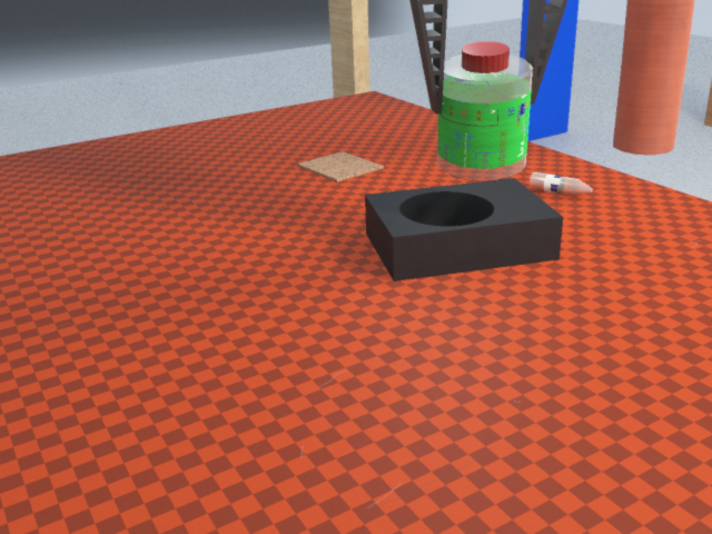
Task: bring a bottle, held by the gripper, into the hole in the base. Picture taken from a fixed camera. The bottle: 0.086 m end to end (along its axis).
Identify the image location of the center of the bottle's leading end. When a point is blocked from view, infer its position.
[481, 163]
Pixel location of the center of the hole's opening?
[446, 207]
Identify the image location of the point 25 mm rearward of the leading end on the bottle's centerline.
[482, 132]
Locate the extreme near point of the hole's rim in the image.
[444, 226]
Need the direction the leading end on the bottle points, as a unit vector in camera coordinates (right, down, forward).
[0.05, 0.84, 0.54]
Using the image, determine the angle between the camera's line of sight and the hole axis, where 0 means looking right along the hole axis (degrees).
68
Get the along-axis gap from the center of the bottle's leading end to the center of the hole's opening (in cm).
4.0
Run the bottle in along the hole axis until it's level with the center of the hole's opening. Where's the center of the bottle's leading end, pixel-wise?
[479, 212]
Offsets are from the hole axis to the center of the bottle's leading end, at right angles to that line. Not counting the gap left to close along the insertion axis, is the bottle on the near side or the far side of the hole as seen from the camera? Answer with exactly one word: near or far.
near
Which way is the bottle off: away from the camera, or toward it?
toward
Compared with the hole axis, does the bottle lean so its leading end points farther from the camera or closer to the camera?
farther
